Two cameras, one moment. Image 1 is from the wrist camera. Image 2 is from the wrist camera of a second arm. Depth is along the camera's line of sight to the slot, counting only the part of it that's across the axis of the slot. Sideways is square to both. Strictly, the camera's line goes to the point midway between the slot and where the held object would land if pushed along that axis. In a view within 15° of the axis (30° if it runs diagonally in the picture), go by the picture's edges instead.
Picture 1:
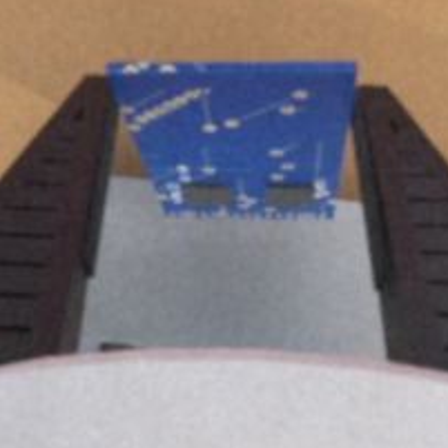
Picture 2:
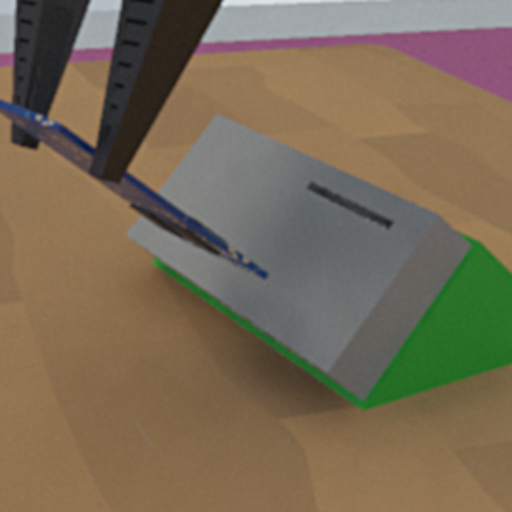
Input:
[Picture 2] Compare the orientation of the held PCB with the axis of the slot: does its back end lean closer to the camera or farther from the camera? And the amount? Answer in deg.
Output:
3.6° closer
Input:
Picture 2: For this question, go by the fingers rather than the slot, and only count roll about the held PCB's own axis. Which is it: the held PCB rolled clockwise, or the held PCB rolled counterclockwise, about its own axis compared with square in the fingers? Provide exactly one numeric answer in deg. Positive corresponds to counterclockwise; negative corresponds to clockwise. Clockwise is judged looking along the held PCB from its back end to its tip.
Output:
0.0
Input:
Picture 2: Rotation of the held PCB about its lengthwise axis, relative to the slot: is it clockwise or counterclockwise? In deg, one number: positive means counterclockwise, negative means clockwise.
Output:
4.6
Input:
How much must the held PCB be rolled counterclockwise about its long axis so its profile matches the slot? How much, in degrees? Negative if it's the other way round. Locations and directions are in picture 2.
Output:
-4.6
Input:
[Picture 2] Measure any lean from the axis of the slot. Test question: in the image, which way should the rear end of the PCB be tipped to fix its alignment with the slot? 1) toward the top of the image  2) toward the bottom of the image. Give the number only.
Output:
1
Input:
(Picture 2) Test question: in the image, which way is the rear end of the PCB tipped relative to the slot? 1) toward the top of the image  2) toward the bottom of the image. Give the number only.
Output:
2
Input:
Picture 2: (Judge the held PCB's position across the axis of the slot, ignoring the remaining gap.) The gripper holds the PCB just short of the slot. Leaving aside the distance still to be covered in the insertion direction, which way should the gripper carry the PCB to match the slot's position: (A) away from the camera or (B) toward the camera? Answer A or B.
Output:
B
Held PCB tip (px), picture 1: (248, 214)
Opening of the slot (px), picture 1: (182, 357)
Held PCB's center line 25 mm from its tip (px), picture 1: (242, 169)
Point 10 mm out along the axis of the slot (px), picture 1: (178, 352)
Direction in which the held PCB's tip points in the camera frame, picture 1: [0.10, 0.51, 0.85]
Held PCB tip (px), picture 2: (224, 257)
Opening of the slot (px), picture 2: (347, 204)
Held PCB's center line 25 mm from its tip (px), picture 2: (148, 203)
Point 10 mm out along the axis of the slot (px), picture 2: (321, 180)
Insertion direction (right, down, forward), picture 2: [0.58, 0.55, 0.60]
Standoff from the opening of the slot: 11.3 mm
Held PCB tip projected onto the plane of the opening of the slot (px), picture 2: (256, 282)
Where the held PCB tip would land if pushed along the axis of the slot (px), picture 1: (248, 228)
